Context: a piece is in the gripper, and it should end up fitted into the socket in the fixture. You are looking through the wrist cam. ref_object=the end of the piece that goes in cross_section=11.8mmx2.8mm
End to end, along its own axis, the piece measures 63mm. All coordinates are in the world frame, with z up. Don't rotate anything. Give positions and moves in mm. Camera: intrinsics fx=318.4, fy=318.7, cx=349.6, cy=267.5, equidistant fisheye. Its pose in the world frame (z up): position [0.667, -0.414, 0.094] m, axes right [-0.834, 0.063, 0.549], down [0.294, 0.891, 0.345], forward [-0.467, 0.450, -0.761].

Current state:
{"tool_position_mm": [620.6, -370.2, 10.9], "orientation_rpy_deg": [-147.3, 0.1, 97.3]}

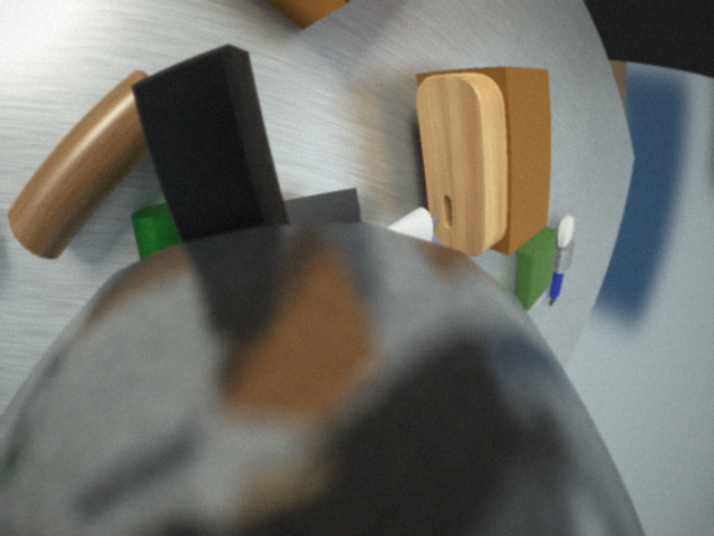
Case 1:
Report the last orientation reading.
[-147.3, 0.1, 97.3]
